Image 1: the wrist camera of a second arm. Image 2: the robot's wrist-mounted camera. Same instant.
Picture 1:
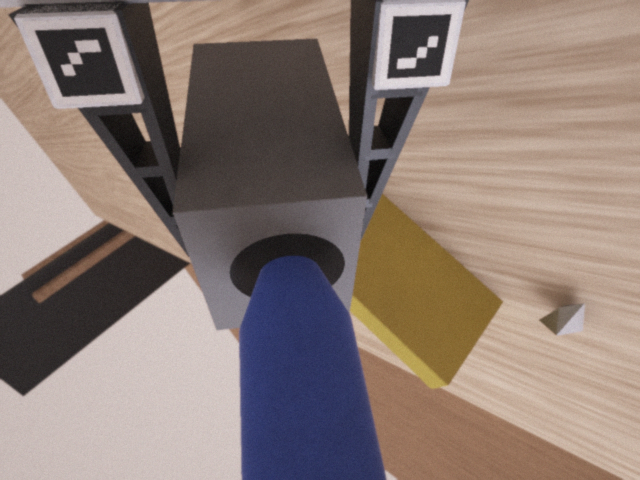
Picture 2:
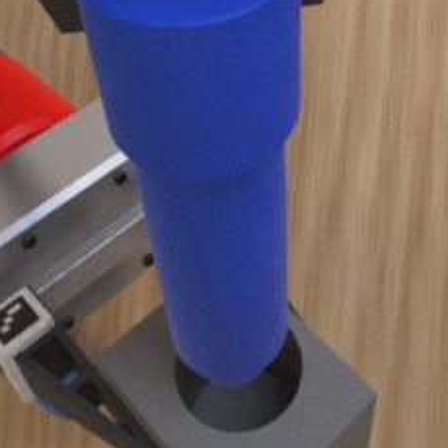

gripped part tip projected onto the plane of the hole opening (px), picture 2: (233, 358)
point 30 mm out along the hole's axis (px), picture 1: (299, 369)
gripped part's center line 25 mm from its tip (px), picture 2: (227, 306)
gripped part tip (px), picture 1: (289, 274)
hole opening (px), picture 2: (238, 365)
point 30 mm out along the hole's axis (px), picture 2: (232, 308)
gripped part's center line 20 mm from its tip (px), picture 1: (297, 338)
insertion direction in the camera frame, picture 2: [0.02, 0.74, 0.67]
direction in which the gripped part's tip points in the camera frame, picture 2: [0.02, 0.74, 0.67]
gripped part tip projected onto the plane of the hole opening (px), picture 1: (288, 266)
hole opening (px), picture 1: (288, 271)

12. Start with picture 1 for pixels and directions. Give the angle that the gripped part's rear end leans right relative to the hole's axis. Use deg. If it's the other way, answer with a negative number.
0
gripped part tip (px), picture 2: (233, 353)

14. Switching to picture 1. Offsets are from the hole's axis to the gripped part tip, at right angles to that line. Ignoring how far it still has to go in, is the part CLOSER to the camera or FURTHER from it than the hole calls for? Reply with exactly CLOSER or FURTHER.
CLOSER

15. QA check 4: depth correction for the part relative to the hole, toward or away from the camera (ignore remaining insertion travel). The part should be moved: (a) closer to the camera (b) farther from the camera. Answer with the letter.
b
